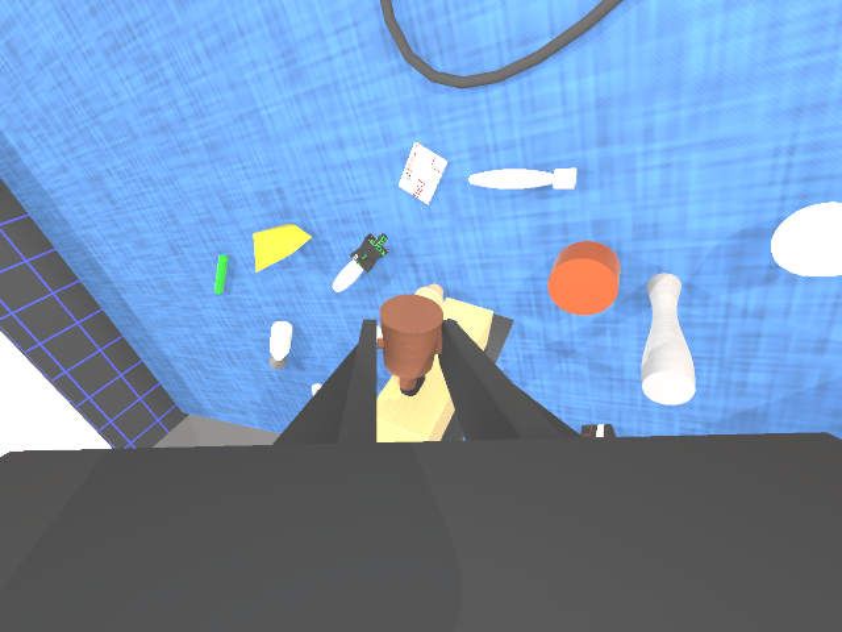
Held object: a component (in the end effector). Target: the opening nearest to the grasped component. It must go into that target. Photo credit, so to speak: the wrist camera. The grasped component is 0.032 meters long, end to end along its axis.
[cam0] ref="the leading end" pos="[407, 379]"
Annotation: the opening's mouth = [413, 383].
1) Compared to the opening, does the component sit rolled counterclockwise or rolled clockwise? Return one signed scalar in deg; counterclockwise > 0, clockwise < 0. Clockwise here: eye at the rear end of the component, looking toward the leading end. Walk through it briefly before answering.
Across its leading end, its midline runs from [399, 379] to [414, 379]
Matched to the opening, that would run from [400, 376] to [414, 381]
So it's rolled about 29° counterclockwise
Answer: 29
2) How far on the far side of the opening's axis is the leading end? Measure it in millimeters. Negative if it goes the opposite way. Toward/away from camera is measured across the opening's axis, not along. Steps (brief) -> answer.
Leading end at [407, 379], opening at [413, 383]
Gap along the axis ≈ 1.9 mm
Pushed straight in, it lands at [407, 382]
Its miss has a component of 0.8 px farther from the camera
Scale that way ≈ 1.9 px/mm
Offset = 0.8 / 1.9 = 0.4 mm
Answer: 0.4
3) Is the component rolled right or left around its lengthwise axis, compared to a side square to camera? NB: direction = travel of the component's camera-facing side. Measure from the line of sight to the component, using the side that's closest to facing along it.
Right
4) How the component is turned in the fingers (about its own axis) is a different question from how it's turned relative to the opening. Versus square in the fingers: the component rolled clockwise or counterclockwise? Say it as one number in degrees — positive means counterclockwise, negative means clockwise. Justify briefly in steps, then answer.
Across its leading end, its midline runs from [399, 379] to [414, 379]
Square in the fingers, that would run from [399, 379] to [414, 379]
So it's rolled about 0°
Answer: 0
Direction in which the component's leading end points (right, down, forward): [-0.07, 0.81, 0.58]
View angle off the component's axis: 45°
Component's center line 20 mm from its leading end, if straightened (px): [408, 341]
